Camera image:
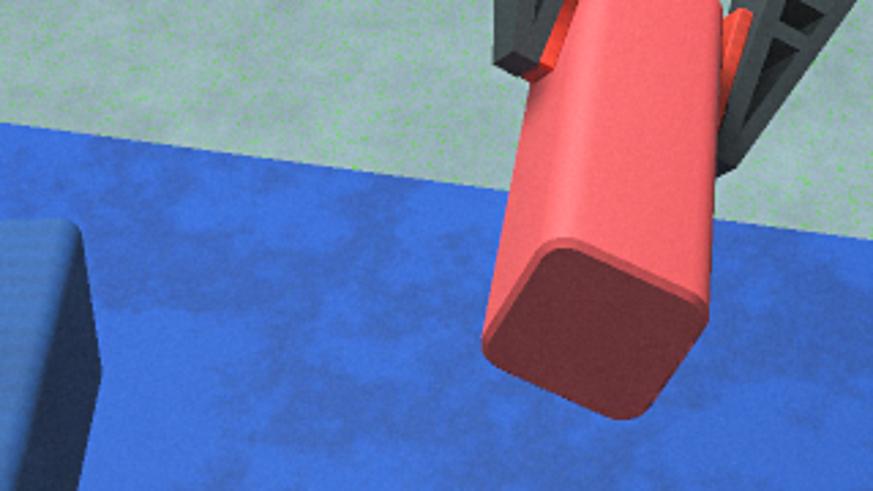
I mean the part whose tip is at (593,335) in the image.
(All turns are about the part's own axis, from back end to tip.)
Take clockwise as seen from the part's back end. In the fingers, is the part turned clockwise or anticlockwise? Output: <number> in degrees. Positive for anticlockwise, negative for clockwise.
-5.4
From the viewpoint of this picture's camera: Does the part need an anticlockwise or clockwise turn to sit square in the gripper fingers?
Clockwise
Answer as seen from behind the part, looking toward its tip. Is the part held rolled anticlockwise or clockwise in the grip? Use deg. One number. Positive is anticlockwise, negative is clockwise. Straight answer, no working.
-5.4
